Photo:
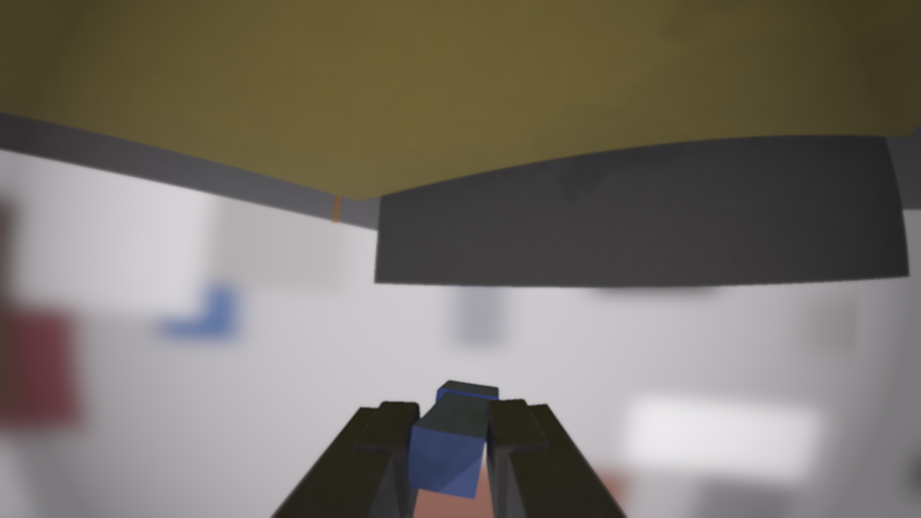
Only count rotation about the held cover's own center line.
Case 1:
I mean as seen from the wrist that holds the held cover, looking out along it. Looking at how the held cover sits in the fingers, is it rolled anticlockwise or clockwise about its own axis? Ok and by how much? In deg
10 degrees clockwise

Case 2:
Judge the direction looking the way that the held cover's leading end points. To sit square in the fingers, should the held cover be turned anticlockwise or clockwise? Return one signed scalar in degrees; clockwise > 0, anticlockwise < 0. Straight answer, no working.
-10

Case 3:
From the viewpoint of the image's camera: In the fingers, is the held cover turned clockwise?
yes

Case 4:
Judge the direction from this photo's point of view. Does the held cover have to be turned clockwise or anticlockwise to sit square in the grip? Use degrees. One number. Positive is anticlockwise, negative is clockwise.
+10
